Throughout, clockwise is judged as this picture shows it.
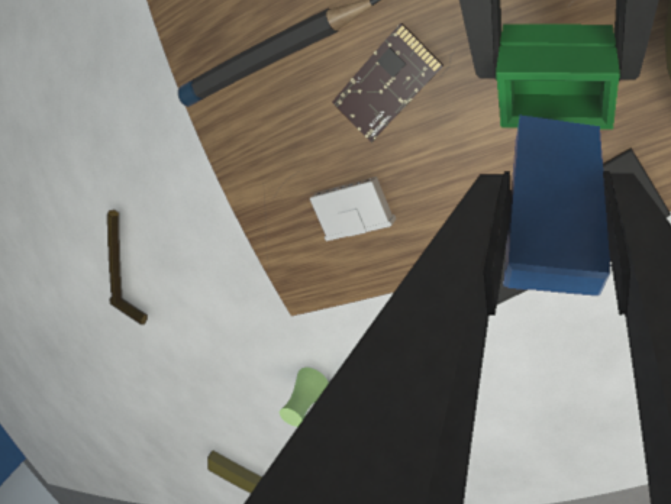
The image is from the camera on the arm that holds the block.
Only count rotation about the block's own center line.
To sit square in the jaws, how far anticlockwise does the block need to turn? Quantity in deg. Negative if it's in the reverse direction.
10
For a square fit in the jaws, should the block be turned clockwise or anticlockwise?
Anticlockwise
